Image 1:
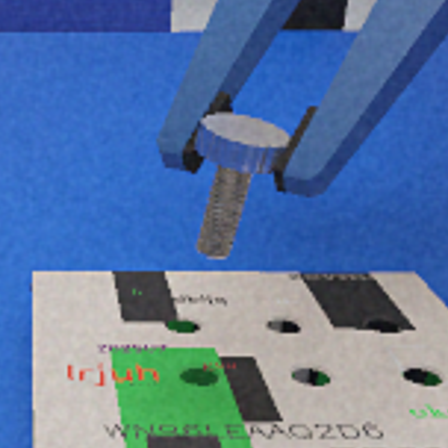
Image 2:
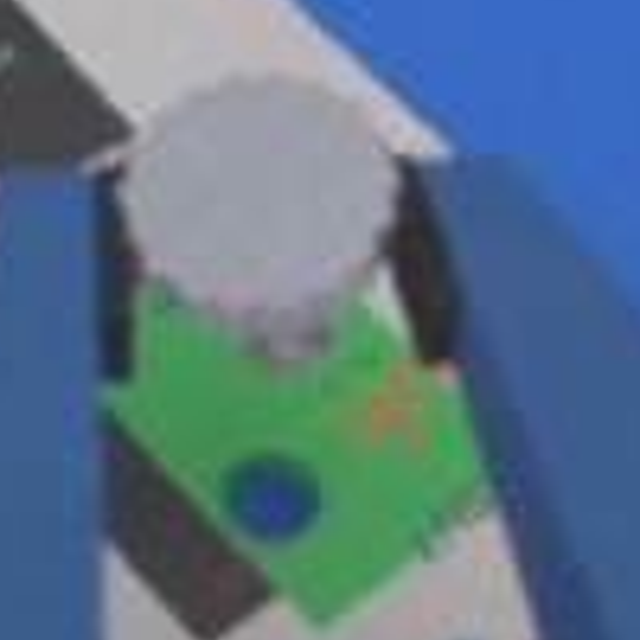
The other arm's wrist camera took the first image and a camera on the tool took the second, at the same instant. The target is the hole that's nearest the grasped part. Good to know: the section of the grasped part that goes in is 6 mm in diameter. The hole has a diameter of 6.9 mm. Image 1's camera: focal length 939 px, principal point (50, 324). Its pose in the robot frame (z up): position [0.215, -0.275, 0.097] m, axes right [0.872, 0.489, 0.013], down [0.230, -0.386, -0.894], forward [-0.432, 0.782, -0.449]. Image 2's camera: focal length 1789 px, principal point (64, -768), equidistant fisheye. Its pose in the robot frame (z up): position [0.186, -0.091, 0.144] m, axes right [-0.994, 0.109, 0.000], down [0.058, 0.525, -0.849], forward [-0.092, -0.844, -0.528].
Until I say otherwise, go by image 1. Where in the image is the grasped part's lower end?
(212, 251)
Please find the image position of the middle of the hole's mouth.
(199, 374)
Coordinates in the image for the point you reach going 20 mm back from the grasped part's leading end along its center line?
(243, 139)
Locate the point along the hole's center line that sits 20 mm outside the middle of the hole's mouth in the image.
(209, 274)
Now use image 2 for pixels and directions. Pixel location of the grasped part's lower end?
(286, 334)
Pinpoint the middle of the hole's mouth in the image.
(273, 495)
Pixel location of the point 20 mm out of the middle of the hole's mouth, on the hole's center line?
(303, 403)
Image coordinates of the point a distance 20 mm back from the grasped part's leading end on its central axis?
(260, 199)
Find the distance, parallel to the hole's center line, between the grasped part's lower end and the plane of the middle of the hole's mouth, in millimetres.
25.6 mm
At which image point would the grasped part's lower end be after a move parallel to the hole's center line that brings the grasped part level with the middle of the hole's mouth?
(251, 462)
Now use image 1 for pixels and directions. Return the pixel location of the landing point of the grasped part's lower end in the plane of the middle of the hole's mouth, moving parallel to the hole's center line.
(199, 382)
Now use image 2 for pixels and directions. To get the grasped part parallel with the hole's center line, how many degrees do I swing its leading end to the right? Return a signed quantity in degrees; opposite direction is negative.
-9
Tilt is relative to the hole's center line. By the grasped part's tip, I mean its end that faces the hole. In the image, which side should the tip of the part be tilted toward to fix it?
Left
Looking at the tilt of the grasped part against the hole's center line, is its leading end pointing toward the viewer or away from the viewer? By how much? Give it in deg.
away, 4°
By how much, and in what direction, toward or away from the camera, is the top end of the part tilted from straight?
4° toward the camera
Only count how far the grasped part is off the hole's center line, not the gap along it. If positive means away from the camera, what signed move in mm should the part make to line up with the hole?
-2.2 mm
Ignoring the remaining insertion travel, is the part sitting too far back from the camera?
Yes.
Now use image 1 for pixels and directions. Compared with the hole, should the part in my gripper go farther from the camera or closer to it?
It should go farther from the camera.
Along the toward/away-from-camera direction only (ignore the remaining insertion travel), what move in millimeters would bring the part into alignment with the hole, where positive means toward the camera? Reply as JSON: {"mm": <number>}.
{"mm": -3.1}
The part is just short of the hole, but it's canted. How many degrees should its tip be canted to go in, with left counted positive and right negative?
-9°
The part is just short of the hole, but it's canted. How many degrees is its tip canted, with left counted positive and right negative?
+9°
